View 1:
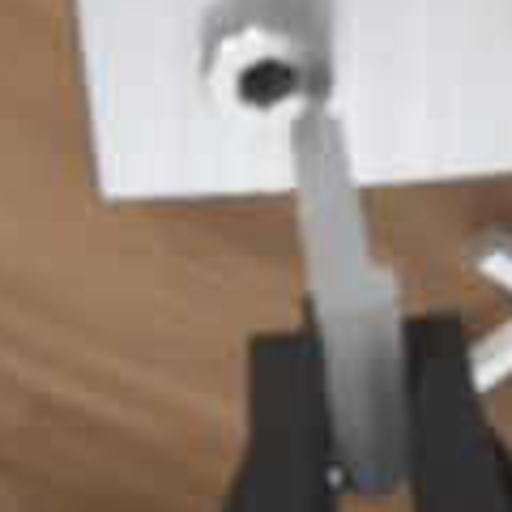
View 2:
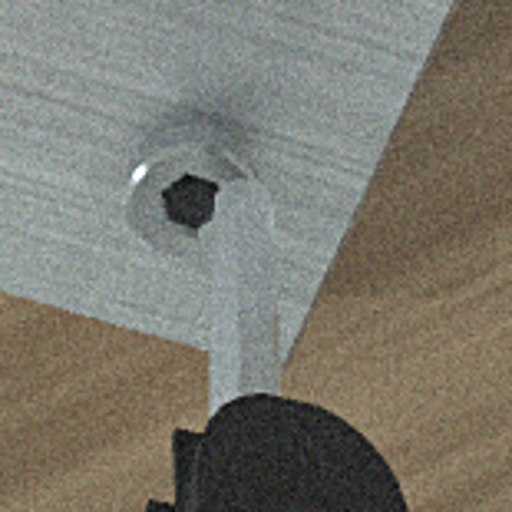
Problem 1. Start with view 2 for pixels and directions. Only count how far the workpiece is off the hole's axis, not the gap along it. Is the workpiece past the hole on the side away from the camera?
No

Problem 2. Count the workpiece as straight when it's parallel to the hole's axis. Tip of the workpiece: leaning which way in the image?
Right

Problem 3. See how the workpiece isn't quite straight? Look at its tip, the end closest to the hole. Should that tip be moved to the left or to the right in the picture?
Left

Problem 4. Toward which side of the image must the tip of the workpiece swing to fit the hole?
Left

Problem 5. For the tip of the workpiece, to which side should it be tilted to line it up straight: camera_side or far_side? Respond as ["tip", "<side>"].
["tip", "camera_side"]

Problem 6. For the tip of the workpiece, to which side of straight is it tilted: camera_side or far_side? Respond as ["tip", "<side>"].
["tip", "far_side"]

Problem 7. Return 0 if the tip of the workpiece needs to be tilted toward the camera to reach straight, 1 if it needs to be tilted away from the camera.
0

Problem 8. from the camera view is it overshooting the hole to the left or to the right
to the right

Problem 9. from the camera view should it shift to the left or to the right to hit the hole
to the left

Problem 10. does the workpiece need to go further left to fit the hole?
yes
